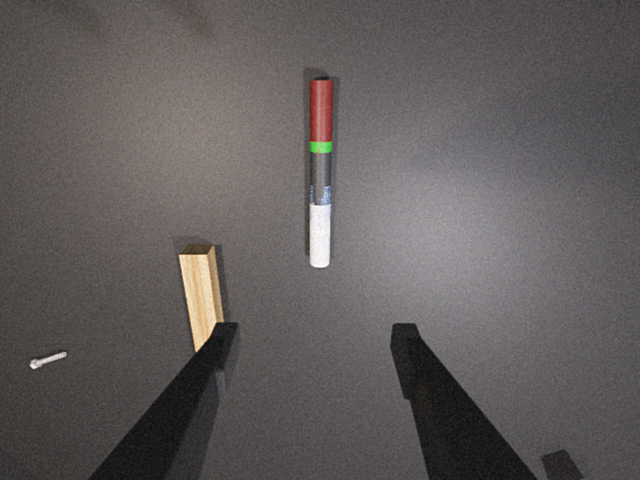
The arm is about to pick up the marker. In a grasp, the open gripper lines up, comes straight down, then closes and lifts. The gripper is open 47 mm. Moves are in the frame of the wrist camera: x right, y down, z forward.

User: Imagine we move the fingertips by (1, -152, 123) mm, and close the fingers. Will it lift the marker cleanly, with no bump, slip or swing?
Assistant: No.

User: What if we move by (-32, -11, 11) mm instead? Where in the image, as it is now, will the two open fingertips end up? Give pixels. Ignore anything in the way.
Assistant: (156, 295) and (292, 296)

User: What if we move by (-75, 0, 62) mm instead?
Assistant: (115, 300) and (211, 300)
